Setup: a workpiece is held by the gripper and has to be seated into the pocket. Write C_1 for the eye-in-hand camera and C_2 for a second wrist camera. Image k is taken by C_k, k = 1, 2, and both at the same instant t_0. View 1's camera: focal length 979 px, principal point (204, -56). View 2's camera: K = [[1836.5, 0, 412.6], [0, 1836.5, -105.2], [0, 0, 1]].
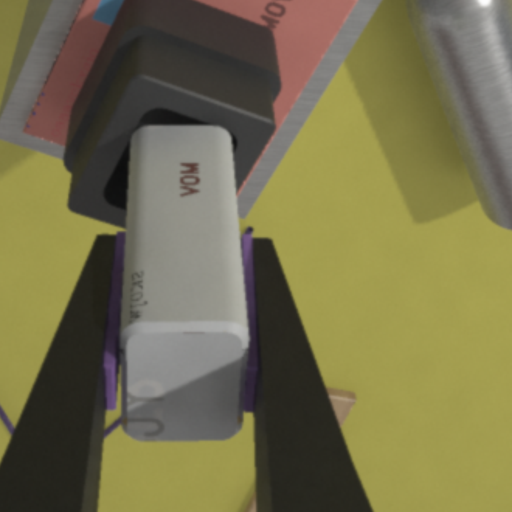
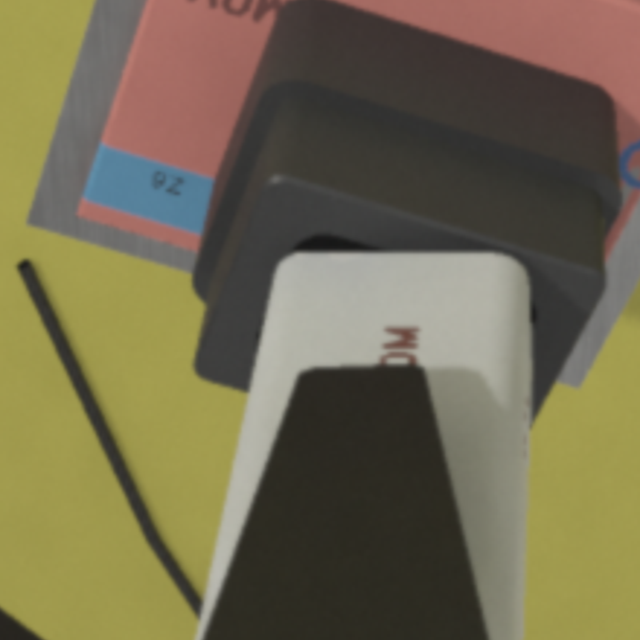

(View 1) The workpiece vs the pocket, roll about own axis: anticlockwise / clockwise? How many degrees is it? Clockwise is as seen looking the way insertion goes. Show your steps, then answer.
Across its tip, its midline runs from (136, 176) to (223, 176)
Matched to the pocket, that would run from (140, 162) to (219, 189)
So it's rolled about 23° anticlockwise
=> Anticlockwise, 23°
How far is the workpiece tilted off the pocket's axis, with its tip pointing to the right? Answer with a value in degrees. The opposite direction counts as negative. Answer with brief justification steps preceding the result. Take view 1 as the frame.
Tip at (180, 176)
30 mm back along its center line: (182, 308)
If it were straight, that would be at (179, 312)
The difference has a component of 2.3 px to the right
At about 6.68 px/mm, that's 2.3 / 6.68 = 0.3 mm
Its back end leans asin(0.3 / 30) = 1° that way, so its tip points to the left
=> -1
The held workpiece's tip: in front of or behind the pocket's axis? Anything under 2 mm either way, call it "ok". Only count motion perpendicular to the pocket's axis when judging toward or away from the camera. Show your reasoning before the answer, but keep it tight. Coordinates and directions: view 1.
View 1: tip at (180, 176), pocket at (169, 169)
View 2: tip at (405, 317), pocket at (394, 329)
Let g be the gap along the axis, d the offset away from view 1's camera, and s the offset to the right in view 1
s ≈ 2.0 mm
In view 1 it looks 1.2 mm out along the axis: 0.66 g + 0.75 d - 0.01 s = 1.2
In view 2 it looks 0.9 mm across the axis (right is positive): 0.99 d - 0.14 s = 0.9
Solving: g = 0.5 mm, d = 1.2 mm
=> ok
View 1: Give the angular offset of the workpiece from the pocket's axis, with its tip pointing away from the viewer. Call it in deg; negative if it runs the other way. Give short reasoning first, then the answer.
If it were straight, the workpiece would be seen about 42° from end-on
It's seen about 40° from end-on
Its back end leans 42 - 40 = 2° toward the viewer, so its tip points away from the viewer
=> +2
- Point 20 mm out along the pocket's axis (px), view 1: (167, 254)
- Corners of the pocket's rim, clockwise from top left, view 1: (149, 102), (244, 135), (188, 230), (97, 201)
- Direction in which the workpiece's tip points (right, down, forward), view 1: [-0.03, -0.45, 0.89]
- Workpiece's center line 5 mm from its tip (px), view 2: (401, 355)
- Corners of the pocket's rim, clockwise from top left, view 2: (302, 225), (547, 299), (481, 427), (246, 359)
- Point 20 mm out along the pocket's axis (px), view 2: (380, 494)
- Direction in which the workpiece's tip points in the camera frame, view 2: [0.08, -0.49, 0.87]
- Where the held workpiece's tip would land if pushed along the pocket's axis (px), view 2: (405, 314)
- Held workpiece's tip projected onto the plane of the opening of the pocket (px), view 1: (180, 174)
